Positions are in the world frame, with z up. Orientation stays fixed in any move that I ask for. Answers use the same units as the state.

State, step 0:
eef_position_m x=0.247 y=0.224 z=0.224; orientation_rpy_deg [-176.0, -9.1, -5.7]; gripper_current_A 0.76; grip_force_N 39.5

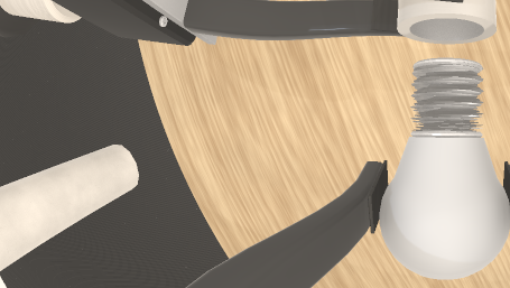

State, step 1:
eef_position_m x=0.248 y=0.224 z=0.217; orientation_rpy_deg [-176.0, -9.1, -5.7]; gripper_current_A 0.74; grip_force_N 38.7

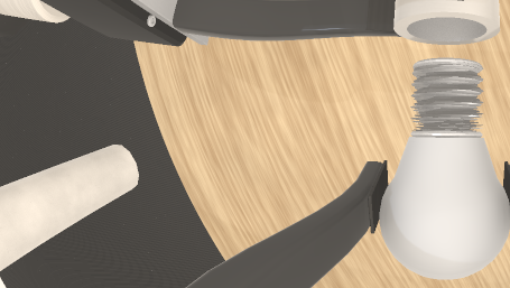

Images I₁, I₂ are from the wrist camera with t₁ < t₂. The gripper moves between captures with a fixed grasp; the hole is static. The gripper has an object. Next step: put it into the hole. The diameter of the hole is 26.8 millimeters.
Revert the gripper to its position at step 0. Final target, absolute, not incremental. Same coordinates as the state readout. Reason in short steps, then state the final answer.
Now at x=0.248 y=0.224 z=0.217
Move by x=-0.001 y=0.000 z=0.007
x: 0.248 - 0.001 = 0.247
y: 0.224 + 0.000 = 0.224
z: 0.217 + 0.007 = 0.224
Answer: x=0.247 y=0.224 z=0.224
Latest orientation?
[-176.0, -9.1, -5.7]
